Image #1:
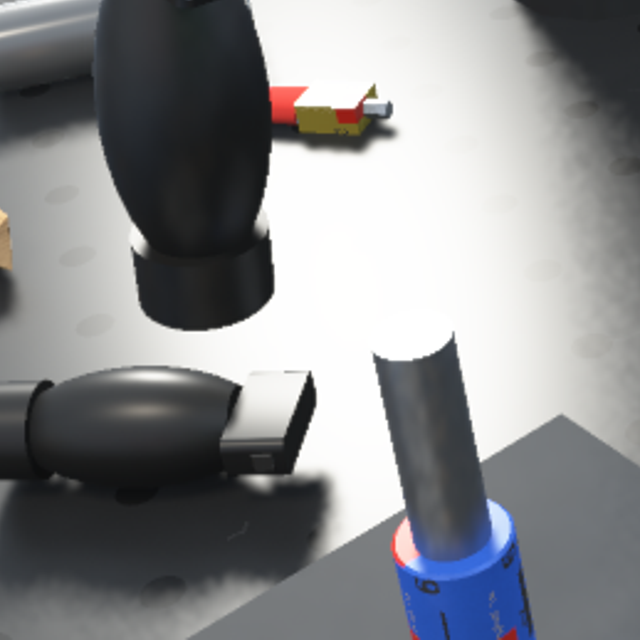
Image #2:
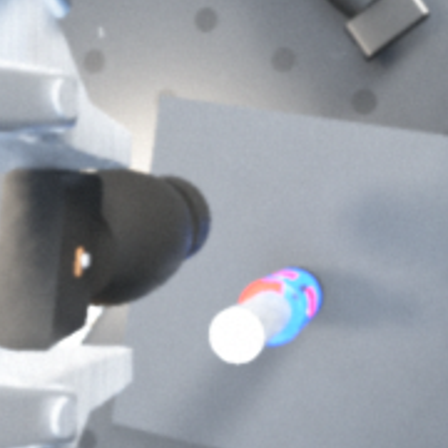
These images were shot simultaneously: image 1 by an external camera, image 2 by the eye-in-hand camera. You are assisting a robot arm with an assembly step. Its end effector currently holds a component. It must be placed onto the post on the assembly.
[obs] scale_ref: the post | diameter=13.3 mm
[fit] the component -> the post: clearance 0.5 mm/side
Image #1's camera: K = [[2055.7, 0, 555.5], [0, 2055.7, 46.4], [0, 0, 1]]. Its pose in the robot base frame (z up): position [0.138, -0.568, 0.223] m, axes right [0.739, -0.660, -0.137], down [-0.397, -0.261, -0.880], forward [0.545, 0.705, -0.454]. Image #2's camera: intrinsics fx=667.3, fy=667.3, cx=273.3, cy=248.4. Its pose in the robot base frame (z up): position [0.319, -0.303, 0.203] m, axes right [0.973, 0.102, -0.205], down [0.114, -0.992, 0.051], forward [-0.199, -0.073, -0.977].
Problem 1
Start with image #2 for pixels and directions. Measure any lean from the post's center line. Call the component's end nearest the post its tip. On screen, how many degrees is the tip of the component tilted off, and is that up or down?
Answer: 6°, up
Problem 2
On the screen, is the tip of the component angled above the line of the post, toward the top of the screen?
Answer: Yes
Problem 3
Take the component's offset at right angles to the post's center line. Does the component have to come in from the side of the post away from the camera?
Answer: Yes
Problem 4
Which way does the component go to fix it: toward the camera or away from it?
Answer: Toward the camera, 6.0 mm.
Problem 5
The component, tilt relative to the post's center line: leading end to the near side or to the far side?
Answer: far side
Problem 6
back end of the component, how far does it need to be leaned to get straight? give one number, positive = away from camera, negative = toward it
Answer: +3°
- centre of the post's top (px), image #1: (411, 334)
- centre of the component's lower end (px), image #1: (207, 292)
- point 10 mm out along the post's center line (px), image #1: (400, 281)
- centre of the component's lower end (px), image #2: (168, 219)
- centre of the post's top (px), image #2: (236, 335)
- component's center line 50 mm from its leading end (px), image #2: (85, 245)
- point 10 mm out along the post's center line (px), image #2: (225, 343)
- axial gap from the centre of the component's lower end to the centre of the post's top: 6.6 mm
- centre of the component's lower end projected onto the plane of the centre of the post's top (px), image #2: (177, 219)
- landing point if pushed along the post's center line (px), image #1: (216, 326)
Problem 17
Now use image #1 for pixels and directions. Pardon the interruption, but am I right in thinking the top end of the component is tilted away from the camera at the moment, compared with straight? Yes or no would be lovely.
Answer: No
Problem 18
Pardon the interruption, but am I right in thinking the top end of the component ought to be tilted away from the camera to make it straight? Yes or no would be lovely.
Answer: Yes
